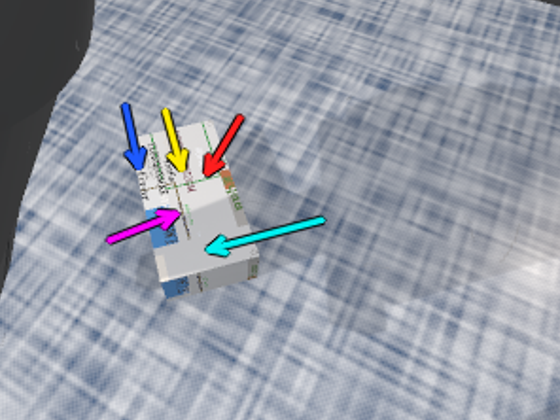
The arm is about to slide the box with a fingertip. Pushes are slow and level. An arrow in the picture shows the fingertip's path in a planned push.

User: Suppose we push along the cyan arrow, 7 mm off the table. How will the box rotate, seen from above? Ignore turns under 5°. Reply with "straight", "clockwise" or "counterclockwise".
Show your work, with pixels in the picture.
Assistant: The push goes from [322, 220] to [209, 249].
In the picture, it goes mostly left.
The center of mass is at [191, 205]. Projected to the push's height, it's at [191, 210].
The push's line passes below the center of mass.
Pushing left, below the center of mass, turns it clockwise.
Answer: clockwise
